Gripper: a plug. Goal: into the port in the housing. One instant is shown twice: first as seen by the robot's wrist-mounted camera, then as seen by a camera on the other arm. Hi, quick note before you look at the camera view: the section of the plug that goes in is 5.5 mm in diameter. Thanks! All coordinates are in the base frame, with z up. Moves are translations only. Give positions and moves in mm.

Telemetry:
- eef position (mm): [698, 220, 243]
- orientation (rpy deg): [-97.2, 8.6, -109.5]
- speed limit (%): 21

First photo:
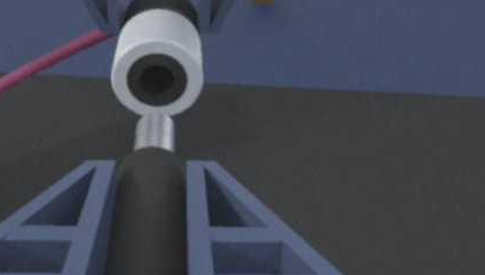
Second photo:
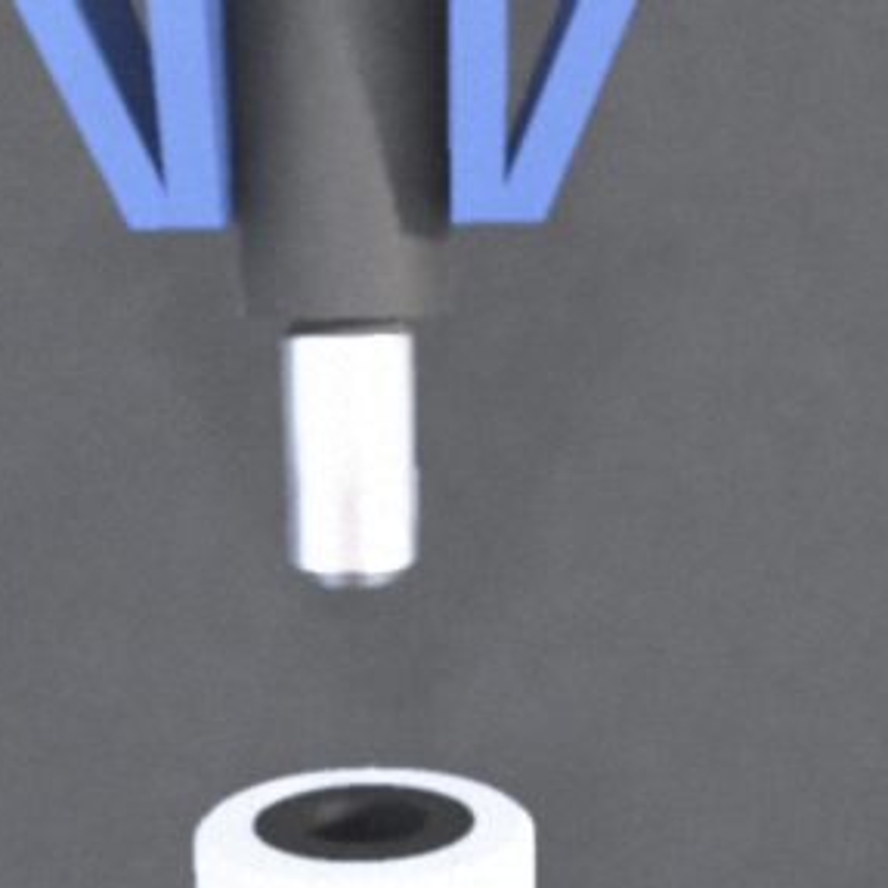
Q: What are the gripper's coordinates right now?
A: [698, 220, 243]
